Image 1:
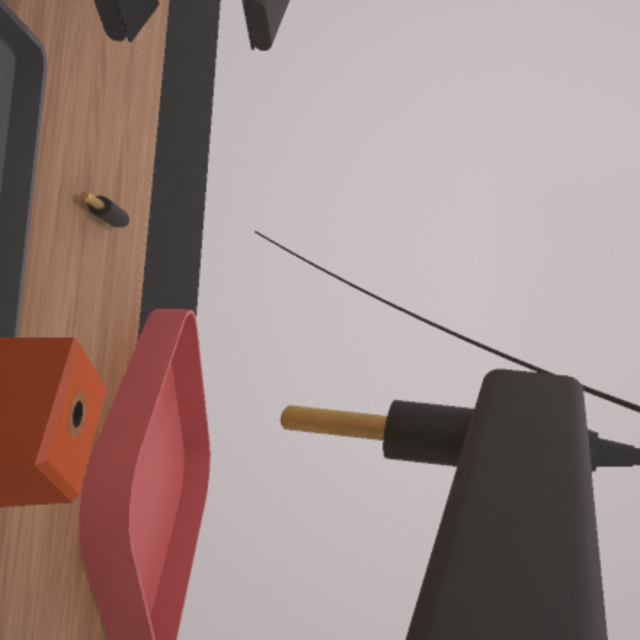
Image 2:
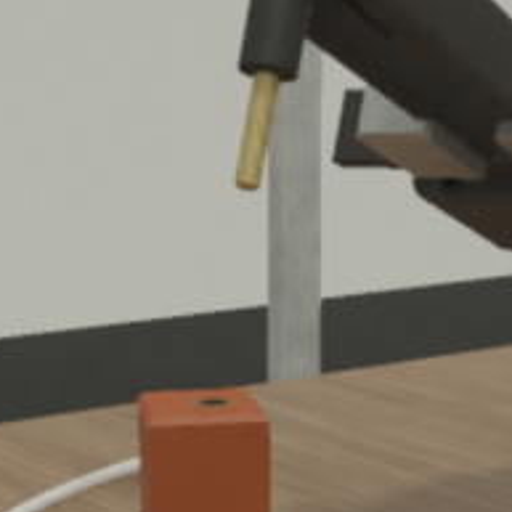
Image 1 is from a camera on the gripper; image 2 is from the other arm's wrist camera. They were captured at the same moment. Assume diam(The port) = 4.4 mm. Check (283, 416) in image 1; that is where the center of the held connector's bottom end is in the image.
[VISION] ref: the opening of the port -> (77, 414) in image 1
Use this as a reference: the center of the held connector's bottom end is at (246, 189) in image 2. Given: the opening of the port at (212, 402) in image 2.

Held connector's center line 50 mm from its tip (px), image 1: (585, 450)
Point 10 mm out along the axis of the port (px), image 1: (146, 411)
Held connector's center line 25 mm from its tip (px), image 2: (275, 27)
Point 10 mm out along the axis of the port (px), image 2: (211, 339)
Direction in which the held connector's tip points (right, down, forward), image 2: [-0.18, 0.98, 0.02]
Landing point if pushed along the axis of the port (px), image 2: (247, 395)
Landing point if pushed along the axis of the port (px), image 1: (58, 425)
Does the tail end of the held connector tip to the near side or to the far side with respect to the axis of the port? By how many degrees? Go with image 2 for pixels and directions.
Far side, 16 deg
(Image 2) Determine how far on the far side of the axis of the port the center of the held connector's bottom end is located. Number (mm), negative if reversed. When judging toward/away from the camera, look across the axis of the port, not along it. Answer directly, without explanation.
+5.1
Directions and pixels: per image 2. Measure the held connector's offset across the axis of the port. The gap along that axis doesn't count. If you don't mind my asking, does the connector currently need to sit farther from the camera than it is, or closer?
closer
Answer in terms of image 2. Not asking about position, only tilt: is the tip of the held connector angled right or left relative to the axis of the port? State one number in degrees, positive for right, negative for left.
-11
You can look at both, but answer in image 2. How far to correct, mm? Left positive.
5.5 mm
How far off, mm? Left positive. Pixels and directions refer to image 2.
-5.5 mm
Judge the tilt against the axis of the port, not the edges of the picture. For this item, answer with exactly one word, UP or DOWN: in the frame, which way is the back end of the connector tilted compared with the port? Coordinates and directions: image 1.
DOWN
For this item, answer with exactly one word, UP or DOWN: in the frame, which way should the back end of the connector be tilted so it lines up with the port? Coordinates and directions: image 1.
UP
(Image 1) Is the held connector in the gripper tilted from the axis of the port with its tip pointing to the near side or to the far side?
Far side
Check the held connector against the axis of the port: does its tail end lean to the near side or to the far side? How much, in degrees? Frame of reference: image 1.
Near side, 18 deg
